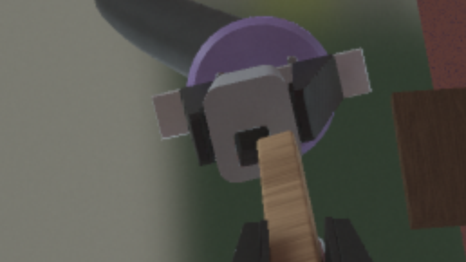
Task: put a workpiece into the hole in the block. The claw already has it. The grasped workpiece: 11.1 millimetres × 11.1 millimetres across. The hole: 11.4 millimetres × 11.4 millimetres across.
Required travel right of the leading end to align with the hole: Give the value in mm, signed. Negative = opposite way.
-7.4
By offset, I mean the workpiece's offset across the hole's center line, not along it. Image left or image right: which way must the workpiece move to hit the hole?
Image left
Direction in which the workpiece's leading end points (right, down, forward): [-0.12, -0.36, 0.93]
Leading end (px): (279, 151)
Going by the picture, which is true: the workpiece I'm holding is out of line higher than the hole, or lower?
higher
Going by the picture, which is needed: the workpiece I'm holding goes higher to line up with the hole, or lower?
lower
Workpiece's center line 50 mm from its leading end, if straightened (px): (287, 191)
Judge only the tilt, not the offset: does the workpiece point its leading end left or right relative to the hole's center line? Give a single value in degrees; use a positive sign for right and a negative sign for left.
-2
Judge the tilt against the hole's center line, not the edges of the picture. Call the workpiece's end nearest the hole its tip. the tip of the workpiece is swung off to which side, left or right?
left
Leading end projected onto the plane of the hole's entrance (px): (277, 141)
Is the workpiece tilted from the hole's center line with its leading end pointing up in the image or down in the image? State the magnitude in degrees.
Up, 17°
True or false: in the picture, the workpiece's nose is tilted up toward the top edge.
True
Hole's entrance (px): (254, 146)
